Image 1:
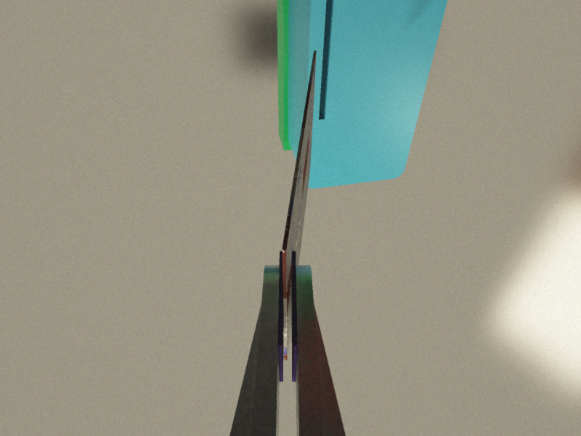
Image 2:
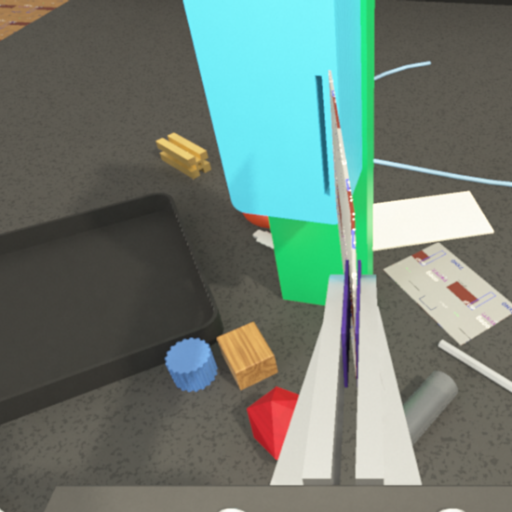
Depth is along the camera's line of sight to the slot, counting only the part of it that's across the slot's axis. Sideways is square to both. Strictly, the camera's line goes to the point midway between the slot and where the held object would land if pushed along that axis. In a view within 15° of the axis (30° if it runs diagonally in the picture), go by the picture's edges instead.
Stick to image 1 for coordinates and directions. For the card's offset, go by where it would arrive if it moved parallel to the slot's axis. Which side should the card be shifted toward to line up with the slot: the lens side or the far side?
the lens side
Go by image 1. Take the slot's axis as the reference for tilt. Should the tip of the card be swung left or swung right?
It should be swung left.
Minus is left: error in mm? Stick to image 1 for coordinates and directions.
-16 mm
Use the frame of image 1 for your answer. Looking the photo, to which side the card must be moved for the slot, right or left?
Right
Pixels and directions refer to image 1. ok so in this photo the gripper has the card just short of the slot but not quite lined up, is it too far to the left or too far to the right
too far to the left
